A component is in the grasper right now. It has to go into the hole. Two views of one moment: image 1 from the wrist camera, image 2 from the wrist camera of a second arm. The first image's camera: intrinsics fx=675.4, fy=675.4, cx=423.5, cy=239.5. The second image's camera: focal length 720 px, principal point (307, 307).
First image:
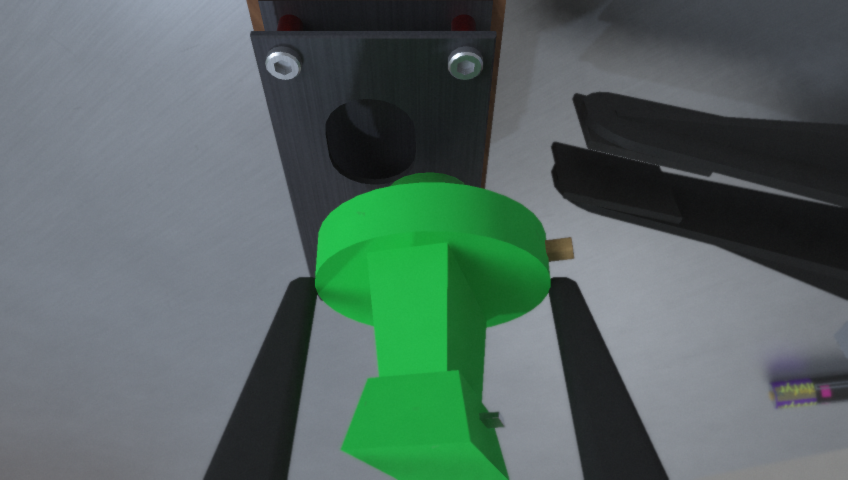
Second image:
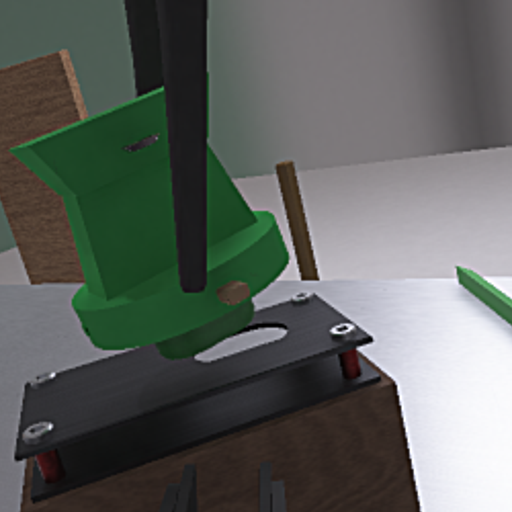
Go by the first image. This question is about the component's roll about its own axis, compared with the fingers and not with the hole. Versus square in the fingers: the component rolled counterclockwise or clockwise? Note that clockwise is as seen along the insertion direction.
counterclockwise

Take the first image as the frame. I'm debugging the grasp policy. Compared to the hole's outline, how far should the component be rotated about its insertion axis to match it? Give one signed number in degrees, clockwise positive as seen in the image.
15°

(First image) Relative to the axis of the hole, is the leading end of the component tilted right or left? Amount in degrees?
left, 1 deg

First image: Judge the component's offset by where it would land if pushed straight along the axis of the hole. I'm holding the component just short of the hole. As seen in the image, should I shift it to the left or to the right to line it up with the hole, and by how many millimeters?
To the left, 14 mm

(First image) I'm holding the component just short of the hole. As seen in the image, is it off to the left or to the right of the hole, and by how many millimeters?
To the right, 14 mm

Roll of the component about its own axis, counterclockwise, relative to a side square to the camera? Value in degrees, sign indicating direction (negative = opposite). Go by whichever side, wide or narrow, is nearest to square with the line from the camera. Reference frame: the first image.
14

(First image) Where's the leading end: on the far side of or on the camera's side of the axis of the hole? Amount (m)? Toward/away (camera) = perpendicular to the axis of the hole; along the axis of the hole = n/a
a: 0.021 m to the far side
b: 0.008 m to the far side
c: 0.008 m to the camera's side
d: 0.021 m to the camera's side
b

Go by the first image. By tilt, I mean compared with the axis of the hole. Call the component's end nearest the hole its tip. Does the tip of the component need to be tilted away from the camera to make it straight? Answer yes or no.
yes

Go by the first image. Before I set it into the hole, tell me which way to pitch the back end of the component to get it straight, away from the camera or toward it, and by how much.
Toward the camera by 8°
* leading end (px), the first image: (431, 203)
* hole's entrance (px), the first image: (371, 144)
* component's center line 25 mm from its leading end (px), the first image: (433, 309)
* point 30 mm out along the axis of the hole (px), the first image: (364, 258)
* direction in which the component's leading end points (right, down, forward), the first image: [-0.01, -0.88, 0.47]
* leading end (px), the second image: (209, 333)
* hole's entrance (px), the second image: (240, 340)
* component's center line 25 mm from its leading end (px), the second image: (167, 240)
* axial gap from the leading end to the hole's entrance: 0.009 m
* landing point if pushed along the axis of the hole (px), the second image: (218, 367)
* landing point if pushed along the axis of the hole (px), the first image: (431, 171)

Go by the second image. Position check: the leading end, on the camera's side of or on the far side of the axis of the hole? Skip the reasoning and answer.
camera's side

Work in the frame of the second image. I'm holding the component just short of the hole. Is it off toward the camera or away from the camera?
It's off toward the camera.
